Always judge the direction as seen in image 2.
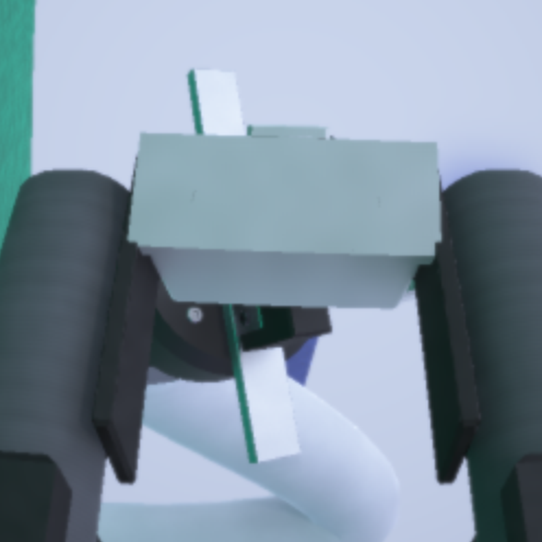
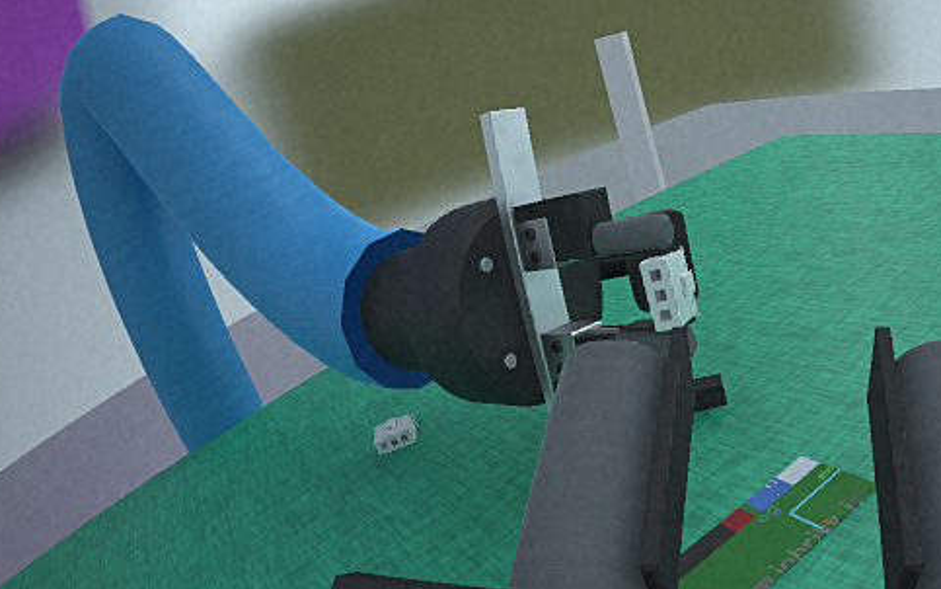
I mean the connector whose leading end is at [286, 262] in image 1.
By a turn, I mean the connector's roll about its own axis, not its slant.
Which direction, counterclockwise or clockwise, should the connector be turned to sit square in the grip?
clockwise
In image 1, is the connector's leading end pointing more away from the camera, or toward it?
away
